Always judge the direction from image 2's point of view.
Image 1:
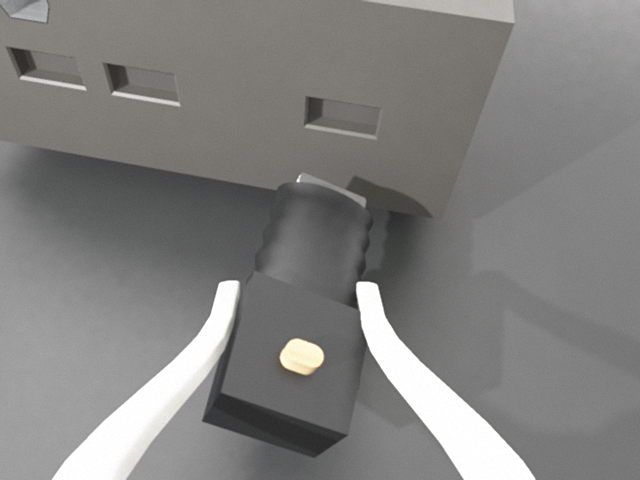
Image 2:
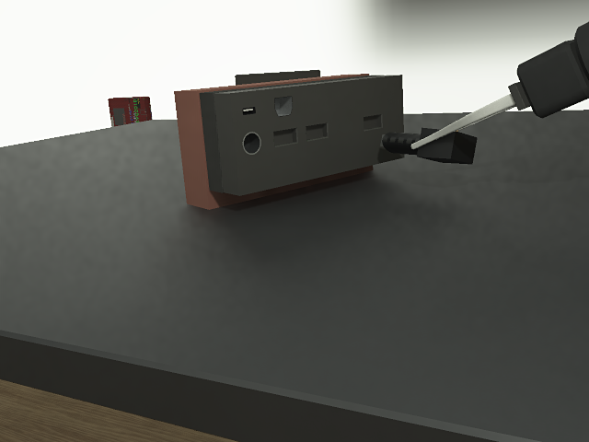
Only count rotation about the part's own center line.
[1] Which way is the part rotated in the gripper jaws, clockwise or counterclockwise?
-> Clockwise
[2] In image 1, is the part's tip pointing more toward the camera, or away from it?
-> Away
